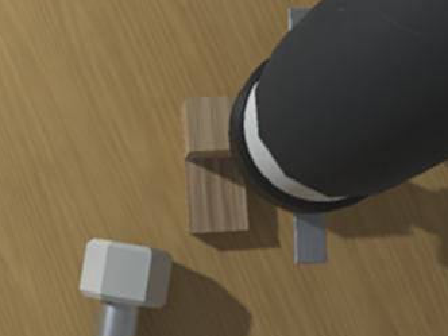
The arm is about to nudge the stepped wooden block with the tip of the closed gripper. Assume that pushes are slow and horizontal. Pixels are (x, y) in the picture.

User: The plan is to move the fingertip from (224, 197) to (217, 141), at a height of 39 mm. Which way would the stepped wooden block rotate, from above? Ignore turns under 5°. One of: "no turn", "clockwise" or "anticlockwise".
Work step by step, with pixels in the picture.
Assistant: In the picture, it goes mostly up.
The center of mass is at (214, 145).
The push's line passes through the center of mass.
Pushing up, through the center of mass, slides it with almost no turn.
Answer: no turn
